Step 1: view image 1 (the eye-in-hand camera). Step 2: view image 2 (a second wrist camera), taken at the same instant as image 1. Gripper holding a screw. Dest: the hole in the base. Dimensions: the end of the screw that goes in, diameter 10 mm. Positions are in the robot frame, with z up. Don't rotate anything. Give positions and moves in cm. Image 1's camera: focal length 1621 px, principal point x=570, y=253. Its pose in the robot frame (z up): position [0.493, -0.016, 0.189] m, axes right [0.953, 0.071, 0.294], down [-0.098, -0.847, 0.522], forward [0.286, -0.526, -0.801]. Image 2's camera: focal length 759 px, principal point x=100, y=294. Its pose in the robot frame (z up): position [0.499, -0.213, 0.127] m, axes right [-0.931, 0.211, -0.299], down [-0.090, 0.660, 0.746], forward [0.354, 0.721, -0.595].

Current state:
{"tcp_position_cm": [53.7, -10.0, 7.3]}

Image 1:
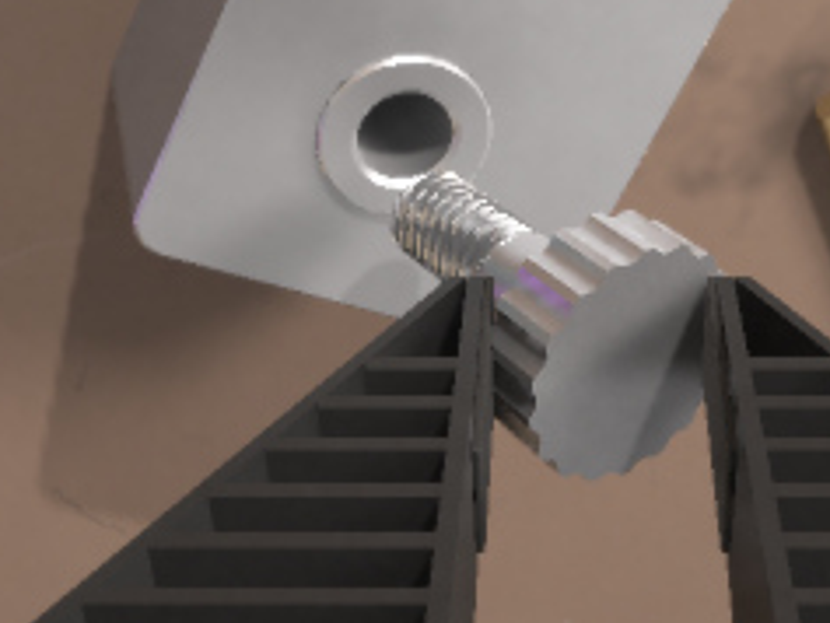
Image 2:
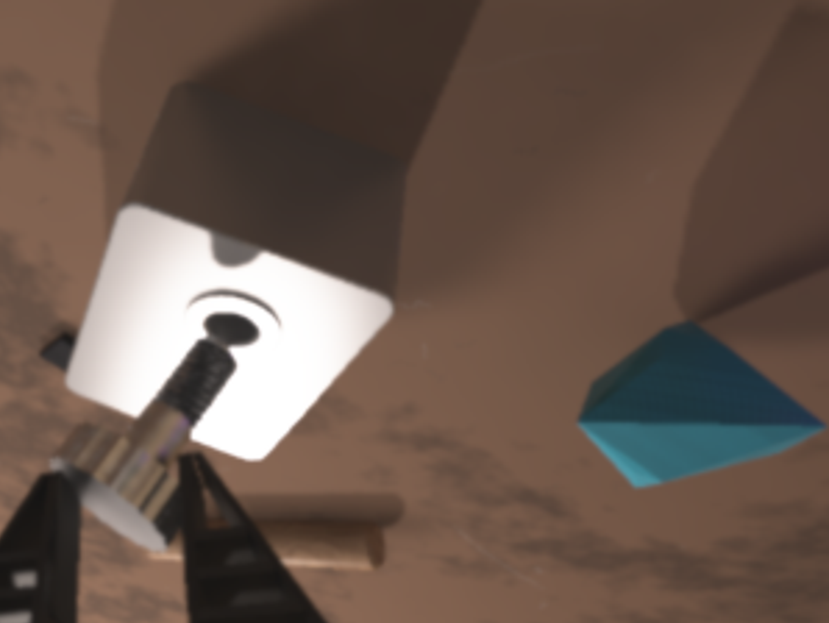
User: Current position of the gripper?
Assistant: [53.7, -10.0, 7.3]

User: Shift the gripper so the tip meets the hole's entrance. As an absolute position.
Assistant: [53.7, -9.6, 6.4]
